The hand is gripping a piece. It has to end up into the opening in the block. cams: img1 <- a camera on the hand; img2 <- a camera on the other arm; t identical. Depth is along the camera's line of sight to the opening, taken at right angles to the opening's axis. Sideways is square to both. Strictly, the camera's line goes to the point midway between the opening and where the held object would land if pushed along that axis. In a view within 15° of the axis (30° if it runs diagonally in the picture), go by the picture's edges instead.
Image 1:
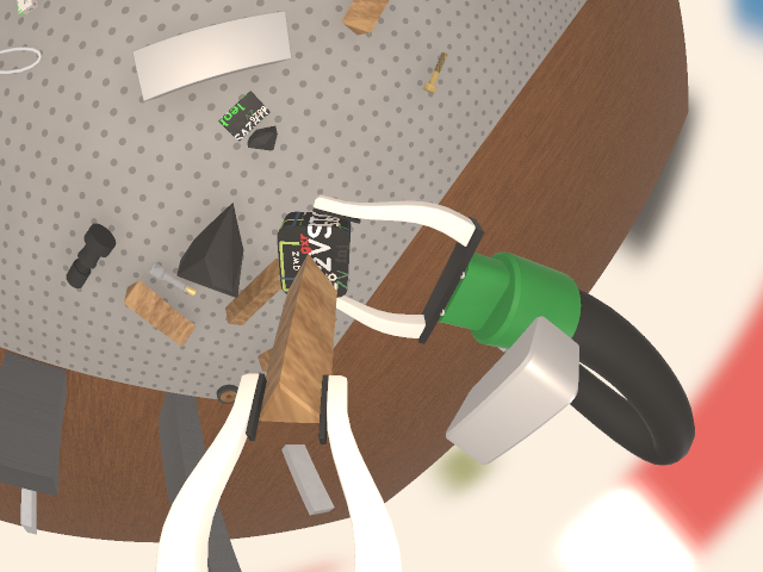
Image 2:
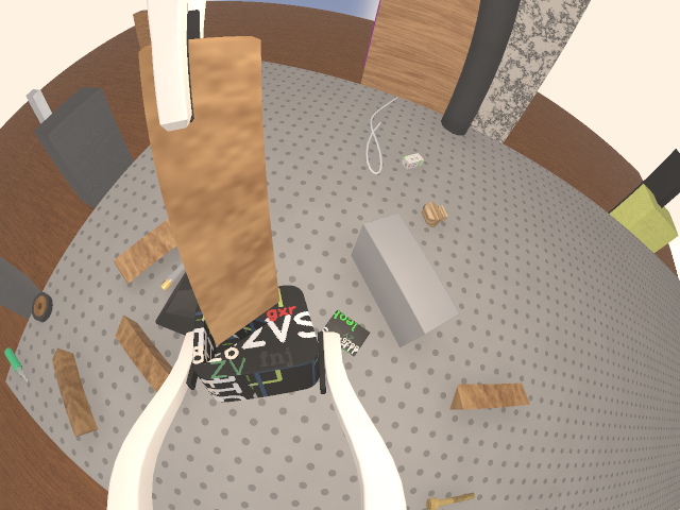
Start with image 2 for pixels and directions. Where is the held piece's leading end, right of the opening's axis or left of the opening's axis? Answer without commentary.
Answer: right

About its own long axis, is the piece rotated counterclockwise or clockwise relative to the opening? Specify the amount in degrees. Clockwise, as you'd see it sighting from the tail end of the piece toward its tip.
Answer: counterclockwise, 4°

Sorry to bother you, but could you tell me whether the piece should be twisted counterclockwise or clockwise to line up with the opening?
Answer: Clockwise
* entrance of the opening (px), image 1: [312, 279]
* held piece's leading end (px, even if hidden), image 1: [311, 278]
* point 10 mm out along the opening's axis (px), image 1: [310, 288]
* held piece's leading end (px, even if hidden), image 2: [236, 312]
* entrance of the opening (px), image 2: [225, 329]
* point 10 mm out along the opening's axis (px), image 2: [219, 313]
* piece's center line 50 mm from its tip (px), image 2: [208, 198]
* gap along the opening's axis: 1.0 cm
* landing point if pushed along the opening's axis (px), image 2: [241, 327]
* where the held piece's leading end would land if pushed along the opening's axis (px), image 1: [312, 269]
